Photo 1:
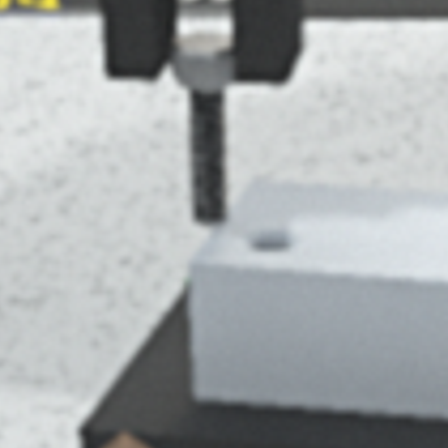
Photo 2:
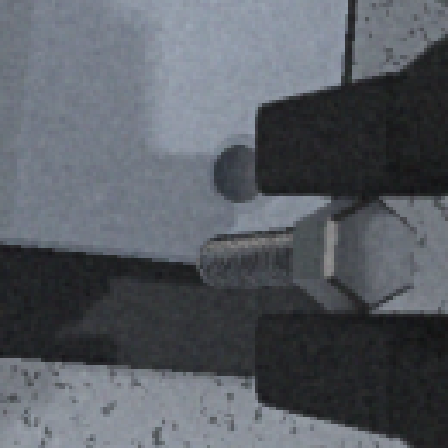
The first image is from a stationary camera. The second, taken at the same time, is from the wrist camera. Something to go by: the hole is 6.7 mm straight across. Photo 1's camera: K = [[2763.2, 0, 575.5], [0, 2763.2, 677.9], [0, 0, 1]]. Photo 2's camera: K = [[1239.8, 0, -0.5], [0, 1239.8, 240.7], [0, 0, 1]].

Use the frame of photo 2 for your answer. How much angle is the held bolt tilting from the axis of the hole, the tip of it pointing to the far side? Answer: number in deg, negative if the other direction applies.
-3.2
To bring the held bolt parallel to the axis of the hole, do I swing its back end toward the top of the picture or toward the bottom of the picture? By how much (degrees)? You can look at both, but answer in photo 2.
1.7 deg down
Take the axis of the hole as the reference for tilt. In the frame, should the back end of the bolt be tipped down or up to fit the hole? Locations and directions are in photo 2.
down
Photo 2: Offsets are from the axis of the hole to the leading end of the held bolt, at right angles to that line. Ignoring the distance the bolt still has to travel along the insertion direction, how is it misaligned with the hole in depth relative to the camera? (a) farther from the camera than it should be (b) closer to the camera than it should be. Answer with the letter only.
b
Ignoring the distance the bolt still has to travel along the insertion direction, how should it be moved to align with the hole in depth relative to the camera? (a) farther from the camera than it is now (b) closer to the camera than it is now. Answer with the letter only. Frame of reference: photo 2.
a
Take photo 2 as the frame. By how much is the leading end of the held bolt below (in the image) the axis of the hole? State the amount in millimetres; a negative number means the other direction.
+9.7
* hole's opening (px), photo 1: (271, 240)
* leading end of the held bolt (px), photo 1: (210, 219)
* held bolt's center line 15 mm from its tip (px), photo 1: (207, 126)
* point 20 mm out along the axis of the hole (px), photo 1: (266, 113)
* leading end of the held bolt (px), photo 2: (219, 261)
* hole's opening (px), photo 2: (244, 173)
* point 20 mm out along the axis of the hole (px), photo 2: (338, 160)
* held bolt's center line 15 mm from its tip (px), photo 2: (293, 257)
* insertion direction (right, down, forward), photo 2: [-0.27, 0.01, 0.96]
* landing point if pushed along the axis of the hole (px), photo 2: (213, 261)
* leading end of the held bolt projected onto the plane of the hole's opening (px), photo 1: (210, 229)
